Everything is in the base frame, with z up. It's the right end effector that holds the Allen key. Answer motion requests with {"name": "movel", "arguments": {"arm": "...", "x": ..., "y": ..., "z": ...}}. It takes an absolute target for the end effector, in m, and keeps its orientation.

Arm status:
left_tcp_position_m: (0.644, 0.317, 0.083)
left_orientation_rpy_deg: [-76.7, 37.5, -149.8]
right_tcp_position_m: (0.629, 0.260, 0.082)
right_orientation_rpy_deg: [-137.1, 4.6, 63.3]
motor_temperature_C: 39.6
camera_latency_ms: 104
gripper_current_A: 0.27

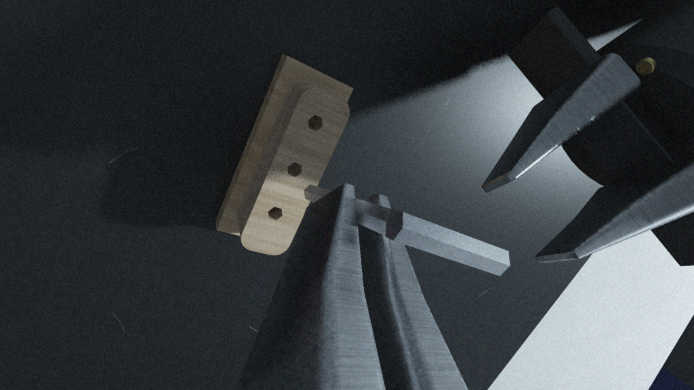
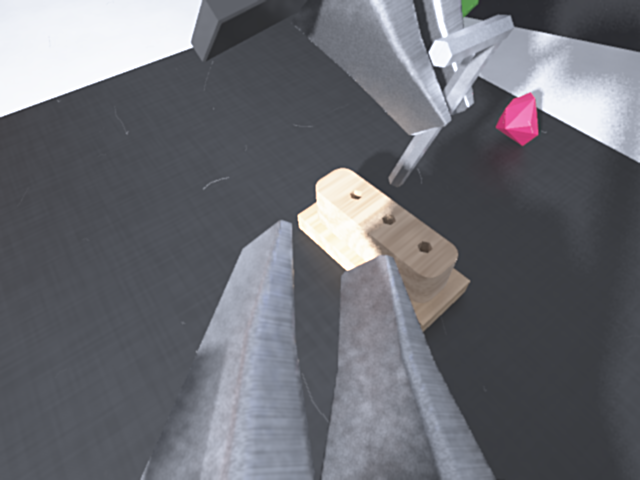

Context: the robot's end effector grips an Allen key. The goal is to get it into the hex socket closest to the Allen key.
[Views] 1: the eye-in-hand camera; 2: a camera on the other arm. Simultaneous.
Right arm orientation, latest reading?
[-137.1, 4.6, 63.3]
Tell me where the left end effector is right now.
(0.644, 0.317, 0.083)
